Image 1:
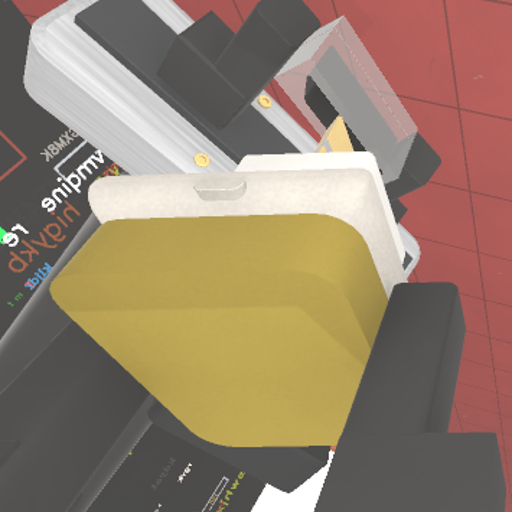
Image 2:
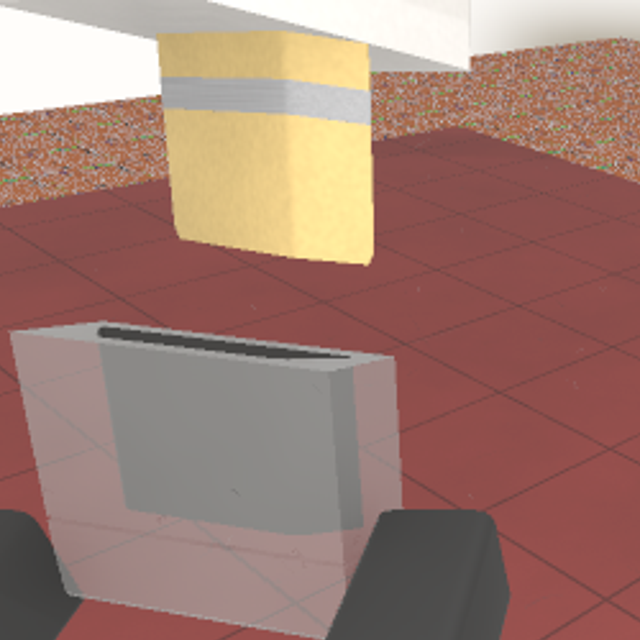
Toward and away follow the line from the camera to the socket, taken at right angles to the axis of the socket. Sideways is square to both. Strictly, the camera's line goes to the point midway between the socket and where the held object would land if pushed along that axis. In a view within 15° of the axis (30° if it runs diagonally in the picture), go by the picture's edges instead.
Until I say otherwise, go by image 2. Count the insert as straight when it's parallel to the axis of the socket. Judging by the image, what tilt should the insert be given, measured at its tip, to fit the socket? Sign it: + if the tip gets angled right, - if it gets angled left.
2°
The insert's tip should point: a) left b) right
b
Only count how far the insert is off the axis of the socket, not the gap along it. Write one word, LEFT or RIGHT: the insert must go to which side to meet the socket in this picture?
LEFT
